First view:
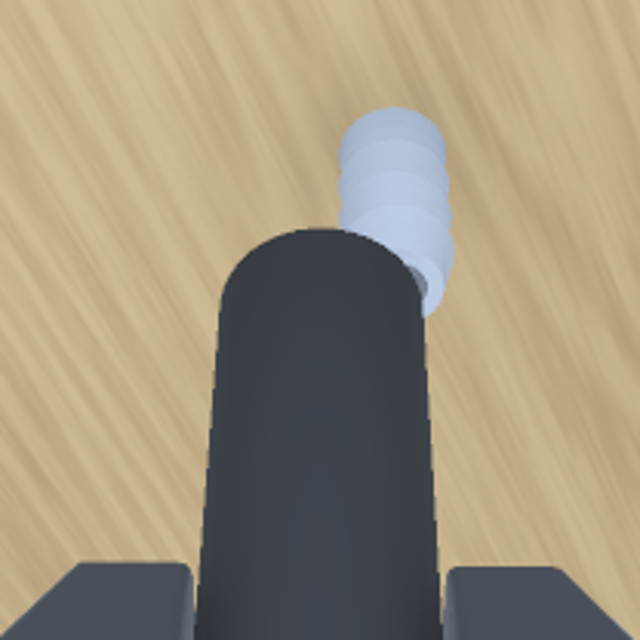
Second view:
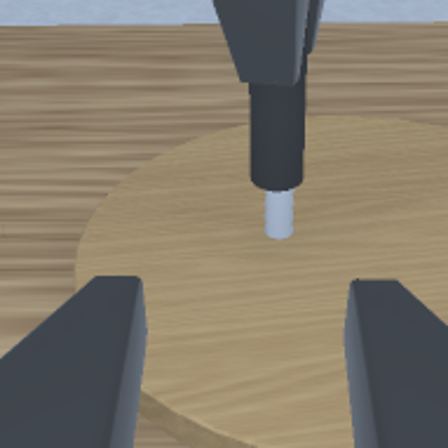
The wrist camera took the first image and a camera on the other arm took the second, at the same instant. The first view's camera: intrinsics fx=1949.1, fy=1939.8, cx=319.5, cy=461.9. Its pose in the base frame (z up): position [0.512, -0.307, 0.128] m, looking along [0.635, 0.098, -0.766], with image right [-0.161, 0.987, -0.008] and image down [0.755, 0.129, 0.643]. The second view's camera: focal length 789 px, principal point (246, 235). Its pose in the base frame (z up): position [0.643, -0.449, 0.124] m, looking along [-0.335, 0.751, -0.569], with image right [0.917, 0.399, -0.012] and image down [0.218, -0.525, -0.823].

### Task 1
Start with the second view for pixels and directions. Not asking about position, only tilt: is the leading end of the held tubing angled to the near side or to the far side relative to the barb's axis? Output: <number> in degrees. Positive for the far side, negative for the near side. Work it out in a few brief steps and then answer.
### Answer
Leading end at (276, 178)
20 mm back along its center line: (277, 101)
If it were straight, that would be at (277, 101)
The difference has a component of 0.1 px to the far side
At about 1.91 px/mm, that's 0.1 / 1.91 = 0.1 mm
Its tail end leans asin(0.1 / 20) = 0° that way
=> 0
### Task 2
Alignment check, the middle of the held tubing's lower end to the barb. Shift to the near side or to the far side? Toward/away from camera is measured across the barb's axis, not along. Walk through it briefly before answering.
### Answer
The second view: leading end at (276, 178), barb at (279, 175)
The first view: leading end at (321, 310), barb at (397, 288)
Let g be the gap along the axis, d the offset away from the second view's camera, and s the offset to the right in the second view
s ≈ -0.7 mm
In the second view it looks -0.7 mm out along the axis: 0.86 g + 0.5 d = -0.7
In the first view it looks -4.9 mm across the axis (right is positive): 0.99 d + 0.15 s = -4.9
Solving: g = 2.0 mm, d = -4.8 mm
=> Far side
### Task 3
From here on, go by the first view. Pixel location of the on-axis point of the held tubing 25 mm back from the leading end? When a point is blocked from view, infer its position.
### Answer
(318, 583)
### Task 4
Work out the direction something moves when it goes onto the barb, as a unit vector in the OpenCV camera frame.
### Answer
[0.01, -0.64, 0.77]
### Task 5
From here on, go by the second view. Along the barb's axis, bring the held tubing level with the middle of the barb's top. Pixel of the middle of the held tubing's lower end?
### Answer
(276, 185)
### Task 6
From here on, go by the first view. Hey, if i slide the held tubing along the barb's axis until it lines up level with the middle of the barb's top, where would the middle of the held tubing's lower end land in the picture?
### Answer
(321, 292)
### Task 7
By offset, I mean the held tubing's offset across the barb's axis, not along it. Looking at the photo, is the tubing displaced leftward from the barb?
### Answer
Yes
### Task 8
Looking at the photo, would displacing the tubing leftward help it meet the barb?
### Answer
No
